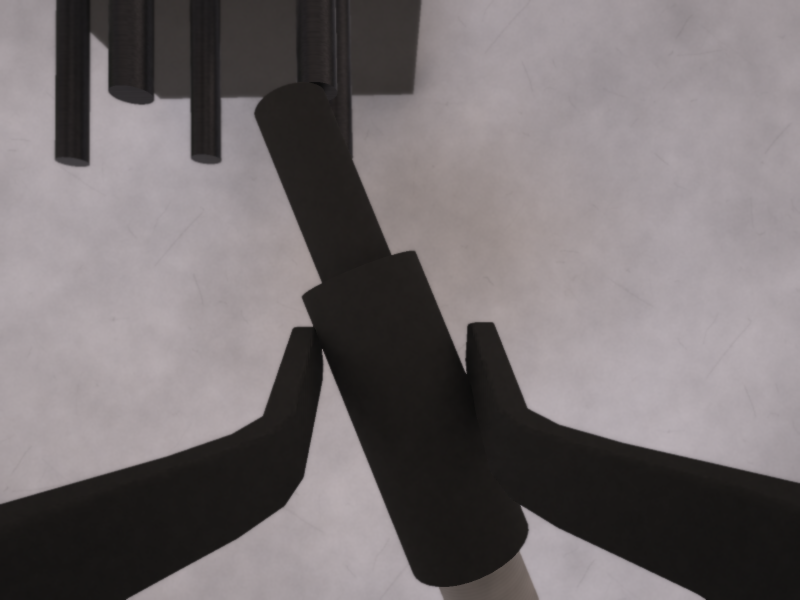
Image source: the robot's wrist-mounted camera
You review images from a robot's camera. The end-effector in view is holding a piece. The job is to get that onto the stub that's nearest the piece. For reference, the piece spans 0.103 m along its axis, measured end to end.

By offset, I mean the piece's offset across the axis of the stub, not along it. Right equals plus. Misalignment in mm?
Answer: -4 mm

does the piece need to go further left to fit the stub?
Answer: no

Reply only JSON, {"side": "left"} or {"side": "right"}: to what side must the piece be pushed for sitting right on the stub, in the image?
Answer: {"side": "right"}

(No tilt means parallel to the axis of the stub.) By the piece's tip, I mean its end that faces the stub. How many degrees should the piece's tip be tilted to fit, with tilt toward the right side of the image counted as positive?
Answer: 20.5°
